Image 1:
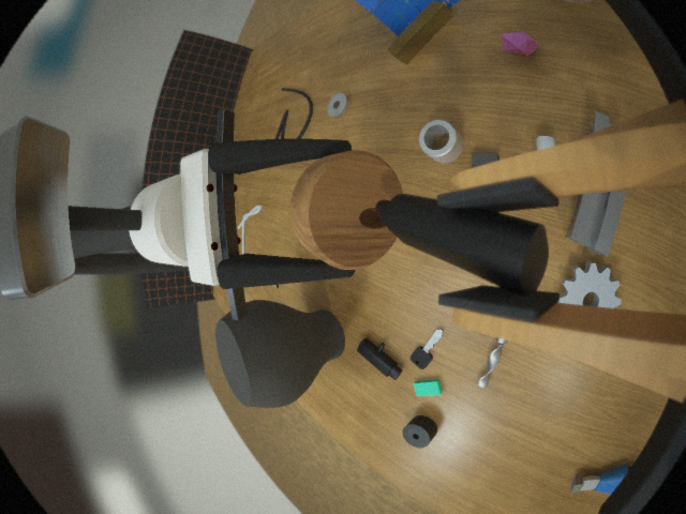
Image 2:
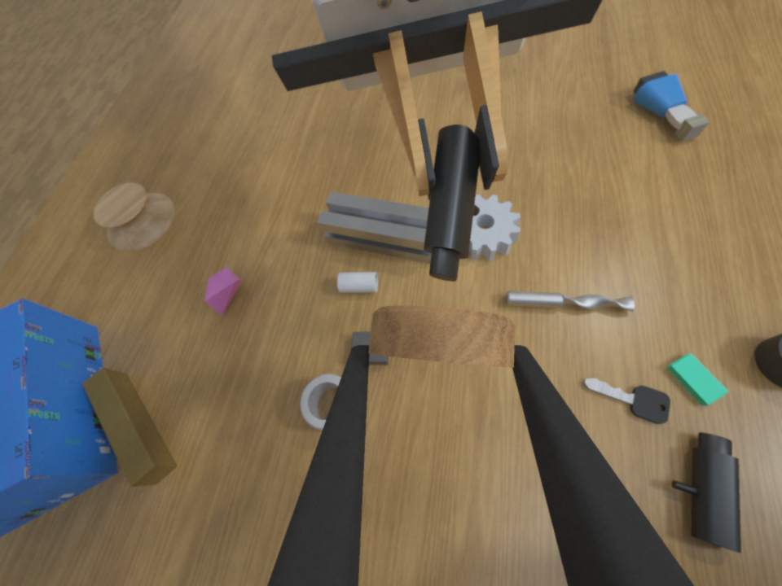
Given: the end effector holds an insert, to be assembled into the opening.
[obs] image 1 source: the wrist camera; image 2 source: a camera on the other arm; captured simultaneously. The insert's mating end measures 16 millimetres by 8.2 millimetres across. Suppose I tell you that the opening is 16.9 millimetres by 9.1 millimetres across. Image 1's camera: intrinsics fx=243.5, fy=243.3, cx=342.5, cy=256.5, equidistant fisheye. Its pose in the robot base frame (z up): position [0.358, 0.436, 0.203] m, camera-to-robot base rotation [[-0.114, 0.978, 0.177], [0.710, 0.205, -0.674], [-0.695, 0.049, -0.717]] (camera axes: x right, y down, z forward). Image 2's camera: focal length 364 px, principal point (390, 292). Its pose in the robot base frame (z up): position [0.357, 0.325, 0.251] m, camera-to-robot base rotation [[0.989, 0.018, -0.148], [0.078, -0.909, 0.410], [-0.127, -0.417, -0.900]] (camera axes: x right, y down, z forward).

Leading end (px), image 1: (390, 215)
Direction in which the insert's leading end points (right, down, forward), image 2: [-0.13, 0.99, -0.08]
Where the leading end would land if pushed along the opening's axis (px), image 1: (368, 211)

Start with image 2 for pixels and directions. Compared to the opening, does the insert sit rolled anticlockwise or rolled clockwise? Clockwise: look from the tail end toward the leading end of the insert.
Clockwise

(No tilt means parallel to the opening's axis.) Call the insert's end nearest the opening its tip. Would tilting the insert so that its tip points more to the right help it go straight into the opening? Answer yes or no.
yes

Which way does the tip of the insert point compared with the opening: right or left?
Left
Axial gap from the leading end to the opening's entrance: 14.0 mm
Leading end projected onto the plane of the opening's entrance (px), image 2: (440, 315)
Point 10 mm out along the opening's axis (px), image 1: (391, 221)

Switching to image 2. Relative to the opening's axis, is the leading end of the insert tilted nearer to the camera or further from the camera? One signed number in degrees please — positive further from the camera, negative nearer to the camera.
3

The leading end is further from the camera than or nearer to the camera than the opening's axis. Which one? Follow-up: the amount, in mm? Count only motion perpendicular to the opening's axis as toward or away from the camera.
4.6 mm nearer

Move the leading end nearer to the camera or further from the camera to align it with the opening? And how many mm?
4.6 mm further
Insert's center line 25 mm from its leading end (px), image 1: (441, 230)
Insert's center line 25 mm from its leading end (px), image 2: (451, 213)

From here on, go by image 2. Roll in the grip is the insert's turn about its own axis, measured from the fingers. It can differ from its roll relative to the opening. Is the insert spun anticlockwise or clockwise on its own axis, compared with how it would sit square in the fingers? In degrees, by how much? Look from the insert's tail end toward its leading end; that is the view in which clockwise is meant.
31° clockwise
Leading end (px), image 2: (443, 278)
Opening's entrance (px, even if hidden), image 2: (447, 317)
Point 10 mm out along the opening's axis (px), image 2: (449, 291)

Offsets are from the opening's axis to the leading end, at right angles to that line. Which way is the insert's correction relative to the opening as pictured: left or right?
Right
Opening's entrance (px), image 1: (375, 218)

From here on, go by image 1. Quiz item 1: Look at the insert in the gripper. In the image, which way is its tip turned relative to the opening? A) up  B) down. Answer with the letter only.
A

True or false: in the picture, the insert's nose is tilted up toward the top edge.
True

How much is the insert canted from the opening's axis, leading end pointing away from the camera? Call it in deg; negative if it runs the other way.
3
